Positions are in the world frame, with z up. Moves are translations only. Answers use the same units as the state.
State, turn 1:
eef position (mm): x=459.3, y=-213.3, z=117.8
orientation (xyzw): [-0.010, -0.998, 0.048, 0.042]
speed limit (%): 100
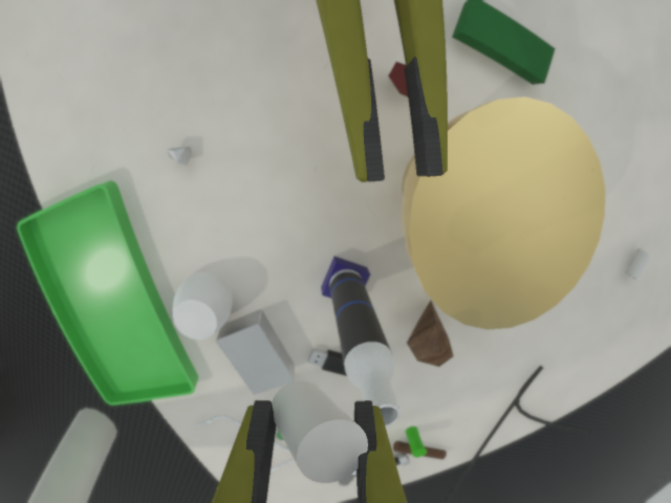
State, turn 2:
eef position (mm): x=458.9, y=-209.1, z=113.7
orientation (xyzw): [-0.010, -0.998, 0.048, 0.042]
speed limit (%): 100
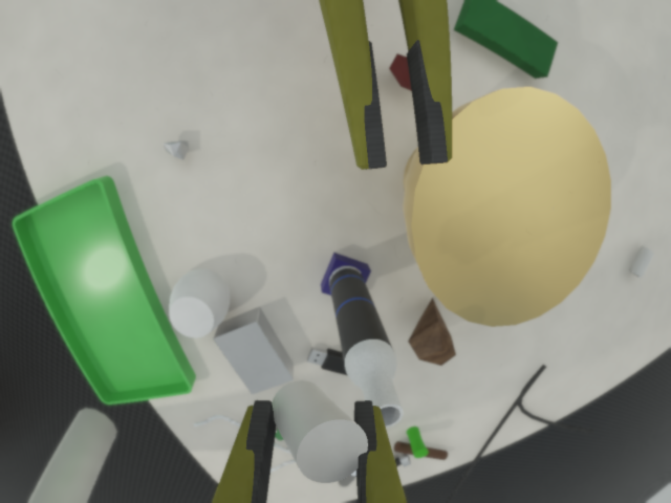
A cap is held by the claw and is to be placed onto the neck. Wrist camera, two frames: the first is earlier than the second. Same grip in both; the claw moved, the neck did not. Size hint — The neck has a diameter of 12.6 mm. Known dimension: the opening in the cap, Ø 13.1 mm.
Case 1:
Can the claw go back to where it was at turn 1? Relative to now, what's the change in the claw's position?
x=0.4, y=-4.2, z=4.1
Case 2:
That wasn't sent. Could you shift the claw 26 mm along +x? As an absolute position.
x=484.9, y=-209.1, z=113.7
